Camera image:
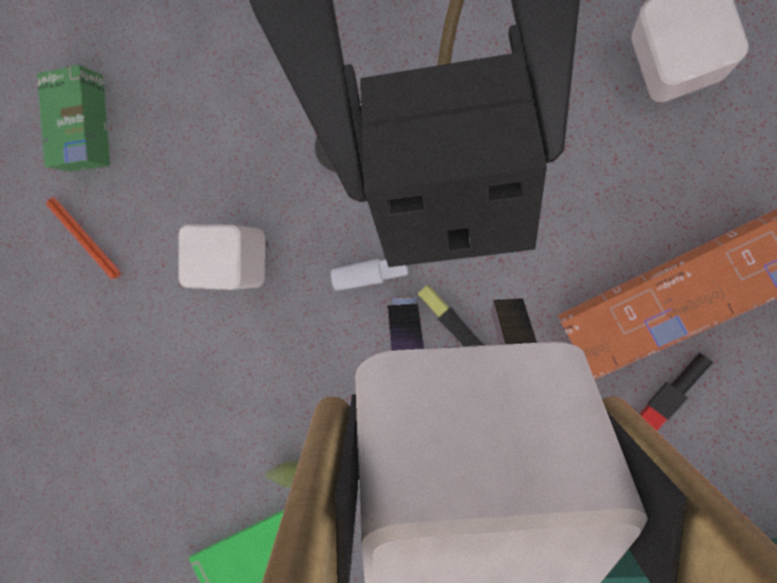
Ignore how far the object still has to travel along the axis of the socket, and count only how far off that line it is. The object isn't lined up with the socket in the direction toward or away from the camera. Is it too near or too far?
Too far
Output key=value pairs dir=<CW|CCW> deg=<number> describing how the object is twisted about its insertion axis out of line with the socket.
dir=CW deg=9.9
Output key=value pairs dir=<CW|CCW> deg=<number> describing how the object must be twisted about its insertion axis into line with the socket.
dir=CCW deg=9.9
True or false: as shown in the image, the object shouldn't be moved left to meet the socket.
True
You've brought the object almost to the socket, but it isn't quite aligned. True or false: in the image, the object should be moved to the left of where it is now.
False
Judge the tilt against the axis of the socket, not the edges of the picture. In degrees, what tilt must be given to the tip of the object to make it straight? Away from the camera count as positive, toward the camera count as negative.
-15.9°
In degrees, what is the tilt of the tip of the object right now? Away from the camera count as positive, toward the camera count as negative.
+15.9°
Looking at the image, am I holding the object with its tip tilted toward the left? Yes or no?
Yes
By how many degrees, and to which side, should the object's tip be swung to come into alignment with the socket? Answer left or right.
3.7 degrees, right
